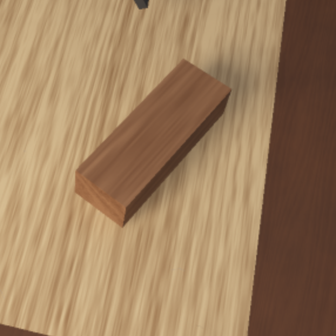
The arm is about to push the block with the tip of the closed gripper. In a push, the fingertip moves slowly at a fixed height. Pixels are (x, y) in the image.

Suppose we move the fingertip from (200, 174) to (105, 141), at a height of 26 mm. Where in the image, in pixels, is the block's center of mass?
(154, 140)

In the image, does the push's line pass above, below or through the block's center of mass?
Below it

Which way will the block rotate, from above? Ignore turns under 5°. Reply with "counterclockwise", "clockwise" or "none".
clockwise
